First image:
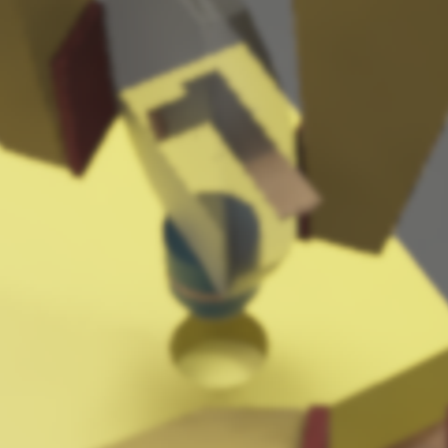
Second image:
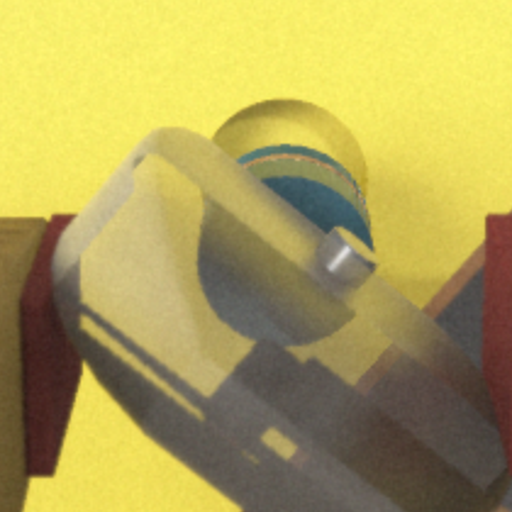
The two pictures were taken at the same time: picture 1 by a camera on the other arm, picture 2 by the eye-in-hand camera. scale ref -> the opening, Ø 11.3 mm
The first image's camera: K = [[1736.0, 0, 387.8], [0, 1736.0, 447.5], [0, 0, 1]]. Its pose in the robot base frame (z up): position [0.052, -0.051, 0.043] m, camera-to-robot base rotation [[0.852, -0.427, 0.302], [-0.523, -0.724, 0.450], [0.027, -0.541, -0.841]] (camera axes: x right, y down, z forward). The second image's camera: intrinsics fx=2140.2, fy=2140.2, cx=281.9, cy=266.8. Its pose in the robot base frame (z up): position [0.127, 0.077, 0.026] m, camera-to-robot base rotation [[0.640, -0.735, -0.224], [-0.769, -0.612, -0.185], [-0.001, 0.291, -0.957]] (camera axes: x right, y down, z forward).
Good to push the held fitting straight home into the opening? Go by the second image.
Yes. It's lined up and straight, so slide it straight in.
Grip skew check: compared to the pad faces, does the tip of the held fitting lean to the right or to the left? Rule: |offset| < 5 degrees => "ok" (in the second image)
ok
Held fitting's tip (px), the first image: (215, 286)
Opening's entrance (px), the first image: (219, 345)
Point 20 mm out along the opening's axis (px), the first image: (208, 228)
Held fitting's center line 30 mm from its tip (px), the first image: (198, 82)
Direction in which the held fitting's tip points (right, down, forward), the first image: [-0.03, 0.55, 0.84]
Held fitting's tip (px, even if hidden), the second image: (285, 219)
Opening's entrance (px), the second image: (283, 180)
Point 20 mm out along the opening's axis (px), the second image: (283, 267)
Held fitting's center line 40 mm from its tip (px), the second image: (286, 455)
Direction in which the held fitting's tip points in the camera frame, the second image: [0.00, -0.28, 0.96]
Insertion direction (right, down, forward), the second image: [0.00, -0.29, 0.96]
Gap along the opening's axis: 10.3 mm
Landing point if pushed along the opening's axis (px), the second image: (285, 178)
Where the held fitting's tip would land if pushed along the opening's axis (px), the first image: (221, 344)
